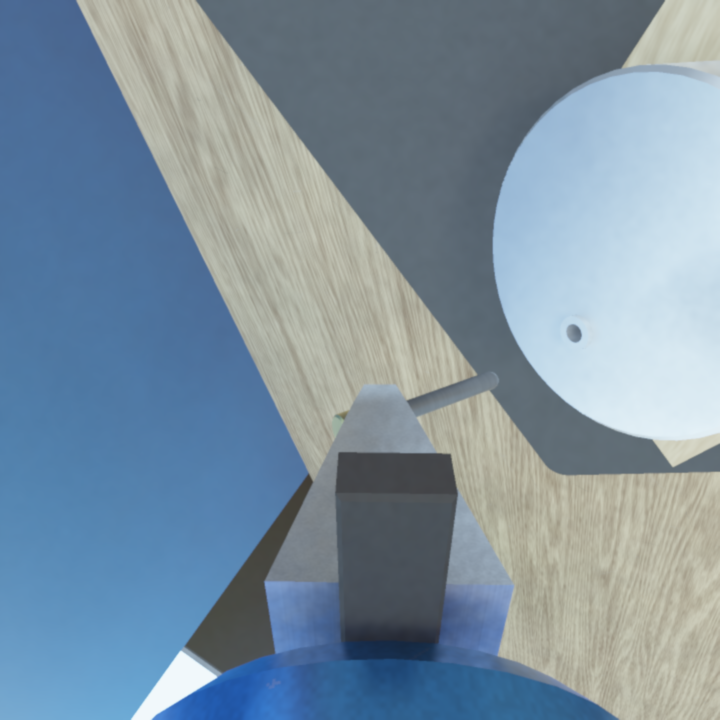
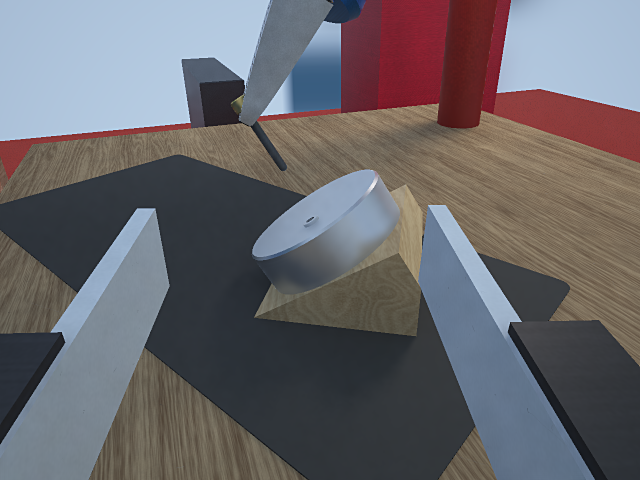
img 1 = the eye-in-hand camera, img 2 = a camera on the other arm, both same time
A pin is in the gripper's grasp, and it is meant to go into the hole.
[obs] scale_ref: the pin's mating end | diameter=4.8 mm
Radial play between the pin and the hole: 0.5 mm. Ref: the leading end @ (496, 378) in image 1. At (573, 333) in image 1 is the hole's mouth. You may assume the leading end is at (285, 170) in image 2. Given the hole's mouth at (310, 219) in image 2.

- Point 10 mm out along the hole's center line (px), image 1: (548, 341)
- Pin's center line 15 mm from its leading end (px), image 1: (450, 394)
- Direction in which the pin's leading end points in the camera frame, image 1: [0.87, -0.26, 0.41]
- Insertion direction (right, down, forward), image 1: [0.87, -0.26, 0.41]
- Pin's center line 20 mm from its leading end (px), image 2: (265, 140)
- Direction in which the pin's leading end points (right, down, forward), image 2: [0.54, 0.79, 0.30]
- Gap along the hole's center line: 32.7 mm
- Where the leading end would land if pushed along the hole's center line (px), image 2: (316, 216)
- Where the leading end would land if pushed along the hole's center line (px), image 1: (583, 346)

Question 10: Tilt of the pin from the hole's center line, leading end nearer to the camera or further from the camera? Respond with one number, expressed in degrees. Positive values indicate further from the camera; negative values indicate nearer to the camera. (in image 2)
0

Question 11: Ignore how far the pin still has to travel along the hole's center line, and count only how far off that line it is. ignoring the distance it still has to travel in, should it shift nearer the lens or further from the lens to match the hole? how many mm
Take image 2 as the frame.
further from the lens, 2.1 mm

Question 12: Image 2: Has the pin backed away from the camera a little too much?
No

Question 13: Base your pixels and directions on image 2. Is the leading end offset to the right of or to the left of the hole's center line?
Right

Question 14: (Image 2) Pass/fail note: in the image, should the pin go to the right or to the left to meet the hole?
To the left
